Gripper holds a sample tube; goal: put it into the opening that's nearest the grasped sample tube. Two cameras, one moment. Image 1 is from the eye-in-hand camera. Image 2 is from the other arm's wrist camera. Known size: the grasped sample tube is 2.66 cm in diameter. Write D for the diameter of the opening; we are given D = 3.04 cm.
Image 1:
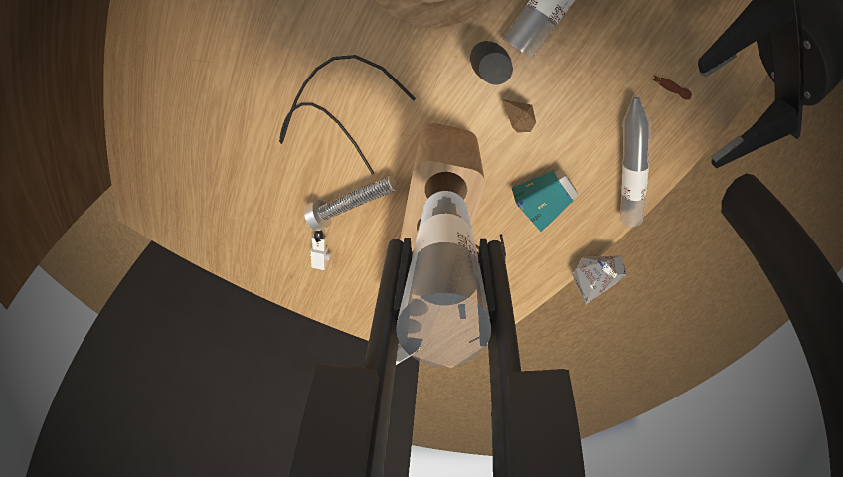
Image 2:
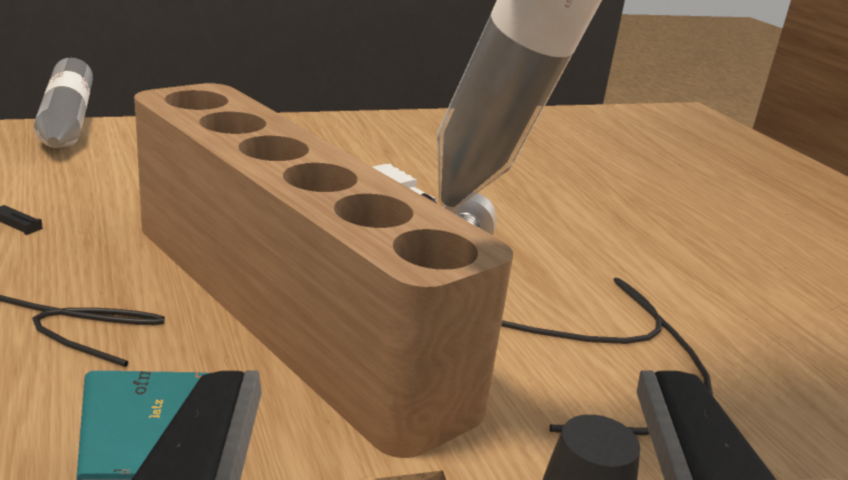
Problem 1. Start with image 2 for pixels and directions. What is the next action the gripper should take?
Tilt the sample tube's back end 16° left and 11° away from the camera, pivoting on its tip. Move the sample tube 2.2 mm left. Then guide it straight in.
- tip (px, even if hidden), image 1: (445, 201)
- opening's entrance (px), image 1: (446, 190)
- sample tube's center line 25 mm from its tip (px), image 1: (445, 213)
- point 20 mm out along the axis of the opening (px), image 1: (445, 206)
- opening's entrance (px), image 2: (435, 248)
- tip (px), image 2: (447, 203)
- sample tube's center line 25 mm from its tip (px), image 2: (476, 145)
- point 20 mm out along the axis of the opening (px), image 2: (442, 196)
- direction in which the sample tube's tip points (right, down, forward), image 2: [-0.35, 0.72, 0.59]
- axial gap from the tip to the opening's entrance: 18.4 mm
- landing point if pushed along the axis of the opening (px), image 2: (441, 250)
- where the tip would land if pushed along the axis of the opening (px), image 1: (446, 187)
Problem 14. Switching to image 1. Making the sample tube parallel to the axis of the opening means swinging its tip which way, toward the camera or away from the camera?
toward
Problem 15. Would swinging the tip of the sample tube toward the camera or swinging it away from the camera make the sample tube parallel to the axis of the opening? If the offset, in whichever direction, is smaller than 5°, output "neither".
toward
